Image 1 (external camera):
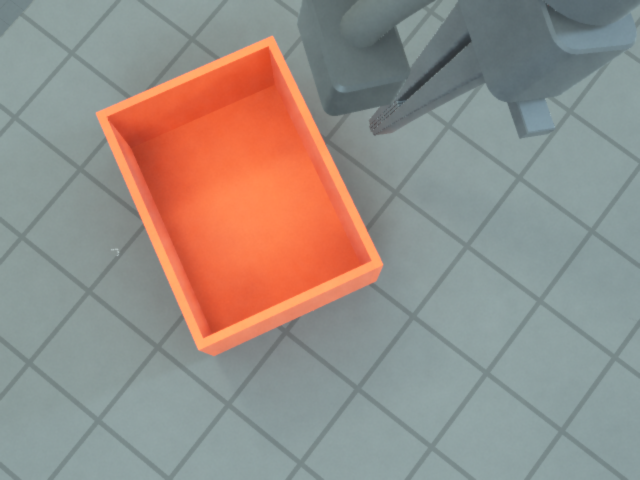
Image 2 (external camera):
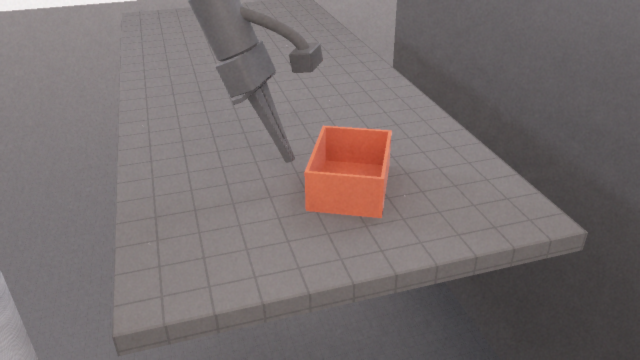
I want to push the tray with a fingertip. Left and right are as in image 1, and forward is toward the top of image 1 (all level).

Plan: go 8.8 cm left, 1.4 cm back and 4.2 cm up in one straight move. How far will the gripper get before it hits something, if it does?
About 3.0 cm
